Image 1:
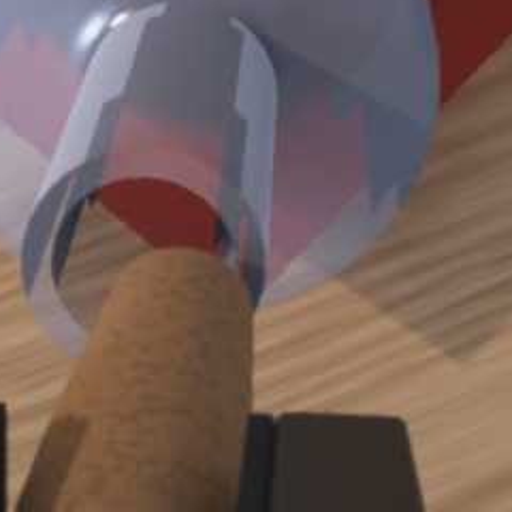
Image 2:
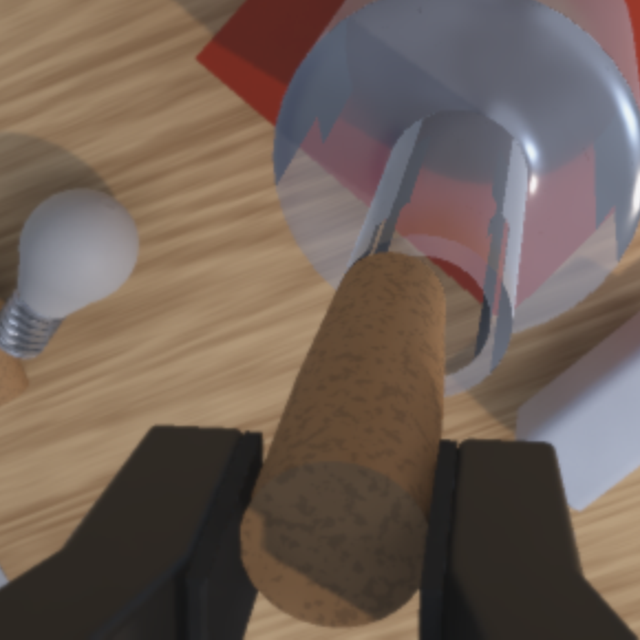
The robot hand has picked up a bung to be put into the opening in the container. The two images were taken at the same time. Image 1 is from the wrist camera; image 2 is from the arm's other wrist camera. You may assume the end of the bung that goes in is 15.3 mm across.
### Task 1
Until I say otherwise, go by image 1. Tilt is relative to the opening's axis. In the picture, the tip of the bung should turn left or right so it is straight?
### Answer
left

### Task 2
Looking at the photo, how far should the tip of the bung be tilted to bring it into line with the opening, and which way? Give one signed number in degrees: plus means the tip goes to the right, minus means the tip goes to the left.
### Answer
-1.8°

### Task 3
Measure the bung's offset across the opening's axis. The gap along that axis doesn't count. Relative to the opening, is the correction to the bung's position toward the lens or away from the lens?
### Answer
Toward the lens

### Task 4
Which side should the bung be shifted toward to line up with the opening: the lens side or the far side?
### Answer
the lens side
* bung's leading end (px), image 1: (180, 316)
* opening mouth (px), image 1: (143, 264)
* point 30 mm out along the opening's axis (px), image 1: (106, 434)
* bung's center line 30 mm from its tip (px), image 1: (136, 500)
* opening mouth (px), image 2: (423, 318)
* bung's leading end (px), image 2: (391, 302)
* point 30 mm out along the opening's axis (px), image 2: (388, 458)
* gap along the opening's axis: 3.0 mm
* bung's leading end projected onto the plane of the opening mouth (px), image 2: (394, 291)
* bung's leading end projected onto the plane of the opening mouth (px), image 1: (182, 301)

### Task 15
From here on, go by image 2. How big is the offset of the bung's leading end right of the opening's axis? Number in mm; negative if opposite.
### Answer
-4.1

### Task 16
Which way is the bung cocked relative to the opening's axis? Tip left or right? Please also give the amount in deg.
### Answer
left, 1.8 degrees
